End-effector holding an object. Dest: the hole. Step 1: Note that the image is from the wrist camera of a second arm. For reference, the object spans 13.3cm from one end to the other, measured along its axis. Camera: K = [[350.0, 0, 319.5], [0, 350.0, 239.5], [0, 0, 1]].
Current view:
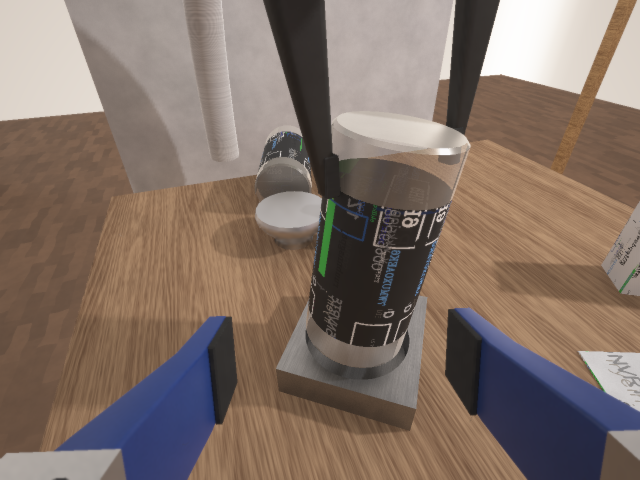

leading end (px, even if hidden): (353, 329)
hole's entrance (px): (356, 332)
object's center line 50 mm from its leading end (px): (367, 269)
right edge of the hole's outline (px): (409, 338)
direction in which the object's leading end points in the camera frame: [-0.11, 0.84, 0.53]
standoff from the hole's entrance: 8 mm
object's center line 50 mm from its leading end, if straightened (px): (357, 272)
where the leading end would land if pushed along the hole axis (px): (353, 337)
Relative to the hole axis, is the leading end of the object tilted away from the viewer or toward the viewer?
toward
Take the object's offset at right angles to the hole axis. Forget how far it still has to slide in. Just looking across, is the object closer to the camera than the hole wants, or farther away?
closer
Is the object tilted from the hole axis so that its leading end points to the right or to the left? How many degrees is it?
left, 7°
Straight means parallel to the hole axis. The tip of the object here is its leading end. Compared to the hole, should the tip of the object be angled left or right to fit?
Right.
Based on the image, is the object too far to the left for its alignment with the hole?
Yes
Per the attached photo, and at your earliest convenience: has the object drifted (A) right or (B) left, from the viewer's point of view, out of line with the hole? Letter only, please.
B
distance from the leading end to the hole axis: 4 mm
